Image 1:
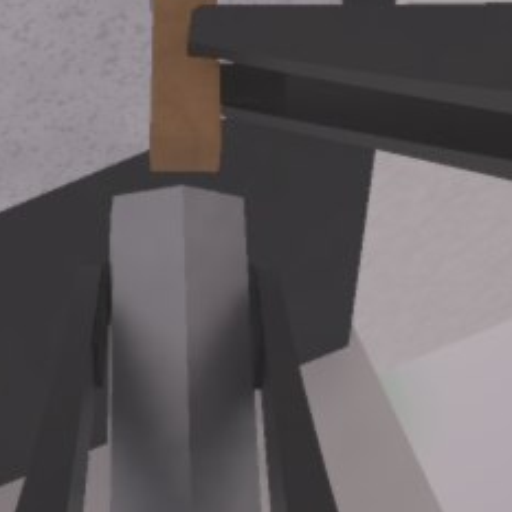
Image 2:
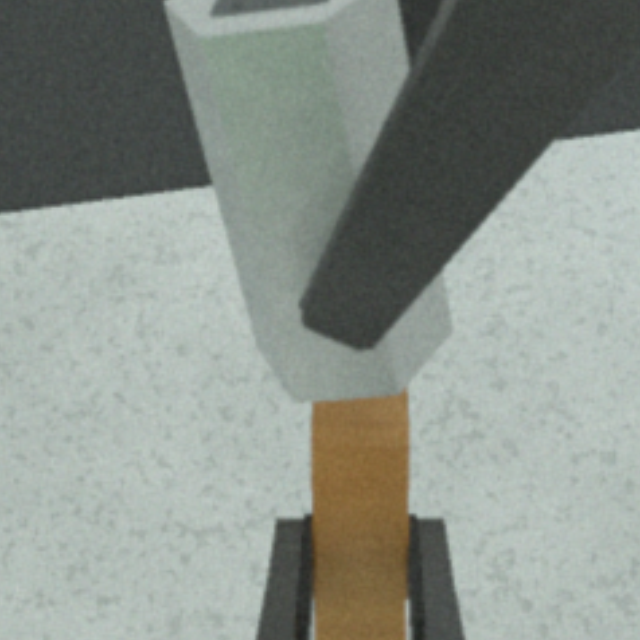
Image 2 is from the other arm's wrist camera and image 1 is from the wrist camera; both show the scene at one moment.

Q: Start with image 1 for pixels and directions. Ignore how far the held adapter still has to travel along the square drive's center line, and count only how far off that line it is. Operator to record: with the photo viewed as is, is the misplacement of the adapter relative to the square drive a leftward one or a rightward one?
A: Leftward
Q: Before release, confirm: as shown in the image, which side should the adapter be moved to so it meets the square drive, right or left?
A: Right
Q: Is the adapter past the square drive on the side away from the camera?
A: Yes
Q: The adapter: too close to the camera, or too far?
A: Too far
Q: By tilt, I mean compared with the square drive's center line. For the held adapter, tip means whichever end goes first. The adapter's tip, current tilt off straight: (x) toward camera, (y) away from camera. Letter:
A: x
